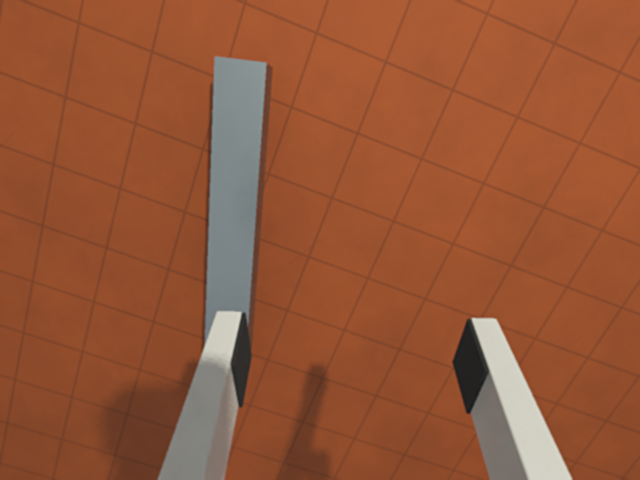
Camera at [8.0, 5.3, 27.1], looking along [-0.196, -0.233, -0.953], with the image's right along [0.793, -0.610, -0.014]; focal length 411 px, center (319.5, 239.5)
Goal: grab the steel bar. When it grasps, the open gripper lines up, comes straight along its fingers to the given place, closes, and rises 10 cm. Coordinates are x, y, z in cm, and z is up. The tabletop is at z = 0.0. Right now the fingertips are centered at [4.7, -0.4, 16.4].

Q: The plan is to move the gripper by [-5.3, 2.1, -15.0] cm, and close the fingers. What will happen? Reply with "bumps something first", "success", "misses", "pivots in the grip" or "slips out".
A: success

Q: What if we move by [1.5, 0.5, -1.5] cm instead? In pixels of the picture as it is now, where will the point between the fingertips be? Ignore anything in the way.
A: [379, 278]

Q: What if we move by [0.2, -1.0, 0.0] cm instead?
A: [380, 358]
